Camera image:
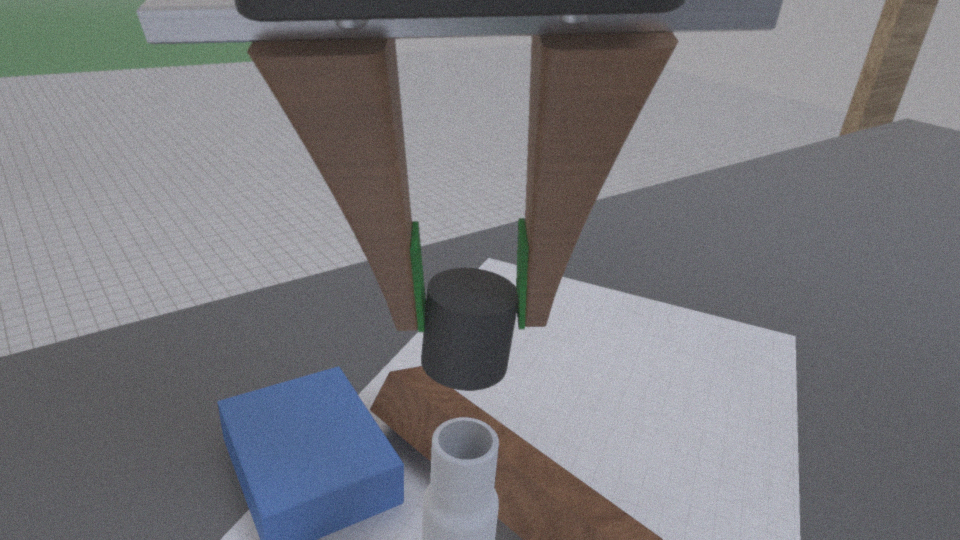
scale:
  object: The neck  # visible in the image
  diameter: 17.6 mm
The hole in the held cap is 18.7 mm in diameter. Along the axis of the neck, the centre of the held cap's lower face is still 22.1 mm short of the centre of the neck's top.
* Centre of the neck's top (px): (465, 439)
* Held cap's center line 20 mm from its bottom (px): (472, 295)
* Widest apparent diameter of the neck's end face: 66 px
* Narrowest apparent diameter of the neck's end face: 47 px
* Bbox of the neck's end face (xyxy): [432, 416, 498, 464]
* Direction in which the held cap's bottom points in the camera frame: [-0.12, 0.87, 0.48]
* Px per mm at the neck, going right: 3.8
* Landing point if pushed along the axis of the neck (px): (459, 430)

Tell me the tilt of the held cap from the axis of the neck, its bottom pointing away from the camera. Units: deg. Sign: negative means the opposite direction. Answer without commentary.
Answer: 0

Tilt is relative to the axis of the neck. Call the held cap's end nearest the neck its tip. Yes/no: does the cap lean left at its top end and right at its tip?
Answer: no

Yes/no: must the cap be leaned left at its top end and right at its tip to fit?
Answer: yes

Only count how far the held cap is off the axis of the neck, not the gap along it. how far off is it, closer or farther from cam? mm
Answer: farther, 3.3 mm

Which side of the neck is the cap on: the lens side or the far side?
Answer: the far side
